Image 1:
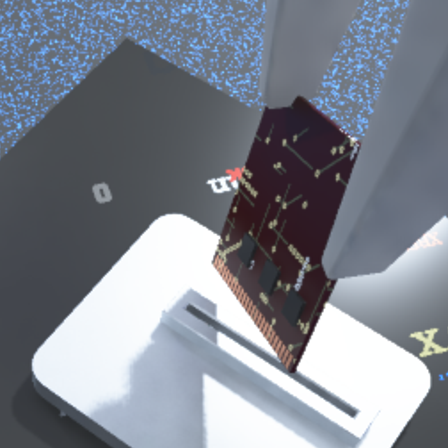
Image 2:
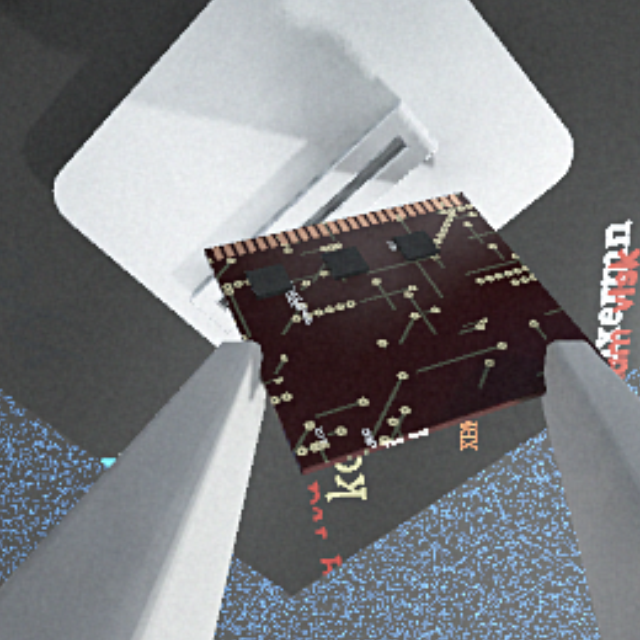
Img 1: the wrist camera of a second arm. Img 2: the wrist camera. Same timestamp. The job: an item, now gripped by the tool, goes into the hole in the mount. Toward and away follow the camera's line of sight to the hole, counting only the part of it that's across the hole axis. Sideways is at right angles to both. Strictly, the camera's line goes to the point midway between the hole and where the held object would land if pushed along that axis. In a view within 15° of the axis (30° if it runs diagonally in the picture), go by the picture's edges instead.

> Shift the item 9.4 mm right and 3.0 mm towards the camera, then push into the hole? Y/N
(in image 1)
No. Swing the item's back end 30° towards the camera, pivoting on its leading end. Roll it 42° counterclockwise, as seen from its back end. Then make that move, and slide it straight in.

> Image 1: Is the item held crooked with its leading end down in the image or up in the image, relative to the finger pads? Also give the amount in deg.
25° down

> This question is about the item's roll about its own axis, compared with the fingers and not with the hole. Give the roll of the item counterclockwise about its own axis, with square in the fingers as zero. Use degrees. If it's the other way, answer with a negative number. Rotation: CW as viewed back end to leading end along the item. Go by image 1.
-4
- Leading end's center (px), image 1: [249, 314]
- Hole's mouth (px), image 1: [269, 358]
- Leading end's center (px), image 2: [340, 221]
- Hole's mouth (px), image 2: [306, 229]
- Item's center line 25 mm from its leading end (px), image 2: [394, 304]
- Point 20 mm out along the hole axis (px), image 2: [295, 269]
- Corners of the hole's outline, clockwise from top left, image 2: [217, 302], [398, 138], [405, 147], [225, 309]
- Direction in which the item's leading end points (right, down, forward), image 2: [-0.42, -0.69, 0.59]
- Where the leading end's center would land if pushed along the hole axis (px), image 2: [343, 202]
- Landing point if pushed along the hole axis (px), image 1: [240, 335]
